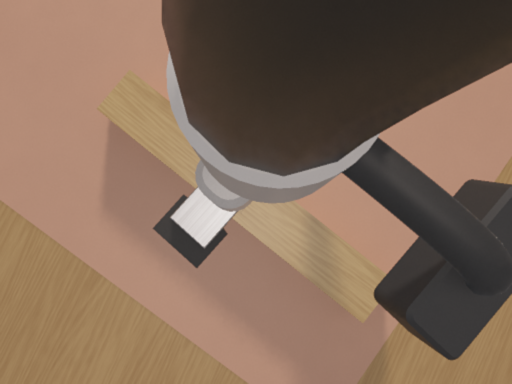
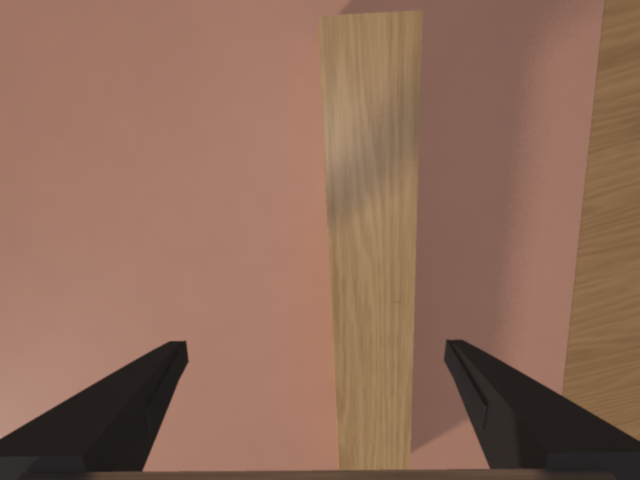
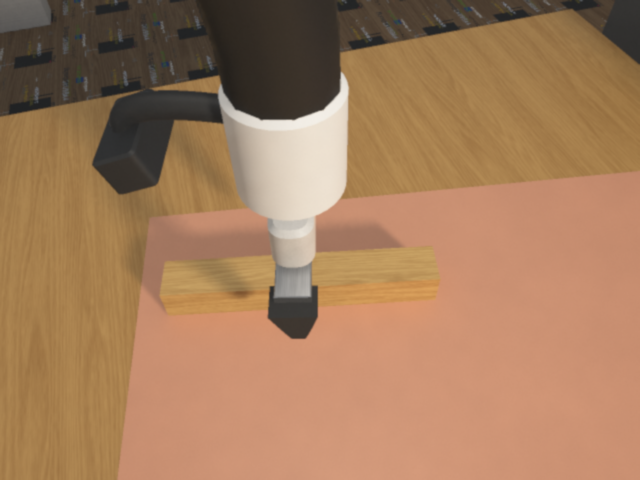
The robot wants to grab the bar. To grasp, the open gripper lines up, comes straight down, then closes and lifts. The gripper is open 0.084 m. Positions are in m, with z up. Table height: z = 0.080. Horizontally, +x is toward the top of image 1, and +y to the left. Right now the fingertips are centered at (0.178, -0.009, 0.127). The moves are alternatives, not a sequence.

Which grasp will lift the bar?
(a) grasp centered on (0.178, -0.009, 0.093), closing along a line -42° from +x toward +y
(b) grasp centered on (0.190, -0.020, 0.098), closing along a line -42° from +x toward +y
(a)
